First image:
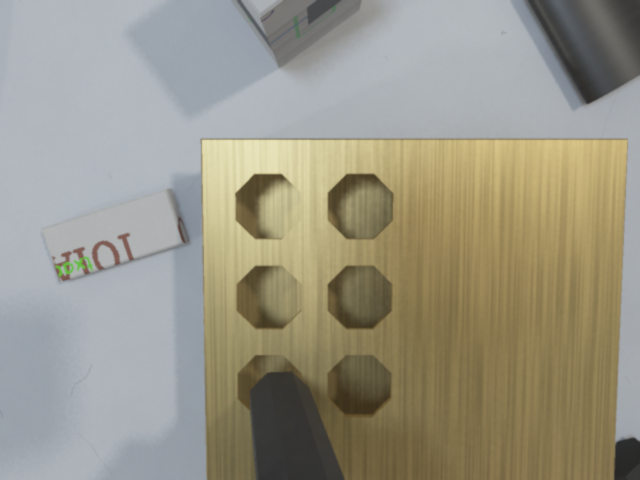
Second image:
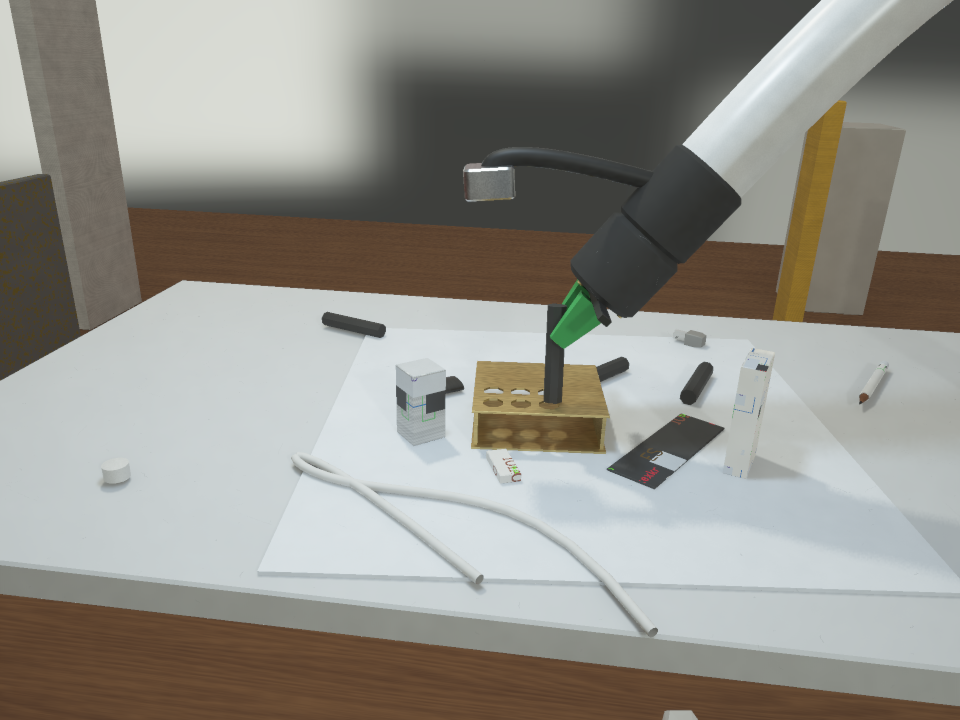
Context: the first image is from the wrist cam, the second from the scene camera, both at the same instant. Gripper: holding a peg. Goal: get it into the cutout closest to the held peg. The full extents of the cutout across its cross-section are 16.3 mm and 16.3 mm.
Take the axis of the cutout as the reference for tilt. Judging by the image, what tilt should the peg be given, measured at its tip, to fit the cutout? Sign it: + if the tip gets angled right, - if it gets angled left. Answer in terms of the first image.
8°
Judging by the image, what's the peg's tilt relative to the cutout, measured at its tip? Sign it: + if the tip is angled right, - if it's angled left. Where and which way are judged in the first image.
-8°
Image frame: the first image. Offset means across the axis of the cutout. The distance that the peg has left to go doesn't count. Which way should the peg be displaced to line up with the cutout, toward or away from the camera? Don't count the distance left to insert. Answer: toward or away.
toward
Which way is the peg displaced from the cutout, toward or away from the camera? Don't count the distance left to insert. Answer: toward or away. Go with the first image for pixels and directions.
away
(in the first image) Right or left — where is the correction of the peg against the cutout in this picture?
Left
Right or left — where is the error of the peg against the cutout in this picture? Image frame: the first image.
Right
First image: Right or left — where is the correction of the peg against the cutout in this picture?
Left
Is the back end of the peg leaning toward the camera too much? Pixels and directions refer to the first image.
Yes
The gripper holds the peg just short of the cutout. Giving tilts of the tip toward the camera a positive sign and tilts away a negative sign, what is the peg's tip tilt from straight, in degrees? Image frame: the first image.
-2°
